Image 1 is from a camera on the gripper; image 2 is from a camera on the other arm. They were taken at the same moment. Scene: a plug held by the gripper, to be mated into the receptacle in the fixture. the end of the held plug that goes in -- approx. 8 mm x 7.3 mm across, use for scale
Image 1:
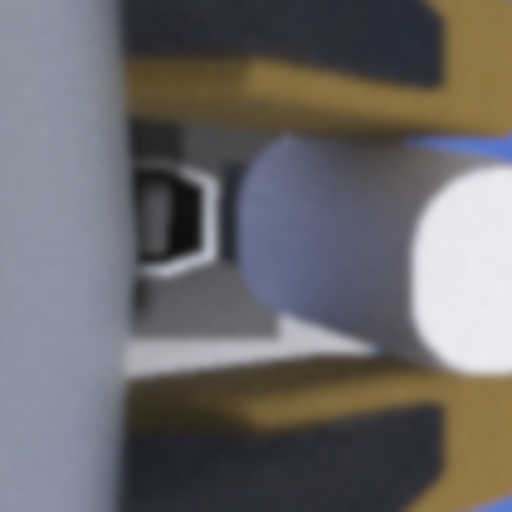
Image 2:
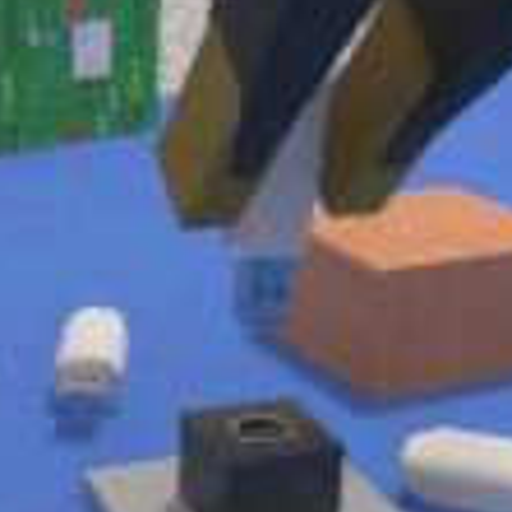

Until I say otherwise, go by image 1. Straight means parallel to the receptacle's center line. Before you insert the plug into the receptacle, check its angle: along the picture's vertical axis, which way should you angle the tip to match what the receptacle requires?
Down

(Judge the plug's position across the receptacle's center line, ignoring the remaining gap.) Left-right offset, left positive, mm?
-3.9 mm

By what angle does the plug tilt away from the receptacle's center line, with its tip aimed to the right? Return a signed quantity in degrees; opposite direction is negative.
-3

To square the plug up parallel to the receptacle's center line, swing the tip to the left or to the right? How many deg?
Right, 3°

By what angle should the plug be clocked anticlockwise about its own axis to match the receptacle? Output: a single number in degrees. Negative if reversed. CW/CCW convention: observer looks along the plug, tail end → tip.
-2
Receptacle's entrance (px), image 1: [155, 217]
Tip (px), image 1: [267, 210]
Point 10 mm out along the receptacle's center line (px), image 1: [186, 216]
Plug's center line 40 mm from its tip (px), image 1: [486, 267]
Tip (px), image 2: [254, 319]
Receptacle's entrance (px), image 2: [261, 428]
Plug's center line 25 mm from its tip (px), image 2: [274, 169]
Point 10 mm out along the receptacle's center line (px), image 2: [264, 373]
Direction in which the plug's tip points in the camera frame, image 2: [-0.11, 0.95, 0.28]
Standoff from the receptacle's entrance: 18.2 mm
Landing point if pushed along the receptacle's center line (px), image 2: [249, 419]
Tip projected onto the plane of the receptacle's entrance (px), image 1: [205, 213]

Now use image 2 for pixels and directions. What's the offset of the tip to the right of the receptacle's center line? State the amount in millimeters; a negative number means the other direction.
-2.1

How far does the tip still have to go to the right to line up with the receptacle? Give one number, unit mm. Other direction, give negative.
+2.1

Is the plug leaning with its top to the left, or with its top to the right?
Top to the right

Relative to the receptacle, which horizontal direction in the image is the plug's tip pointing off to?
Left
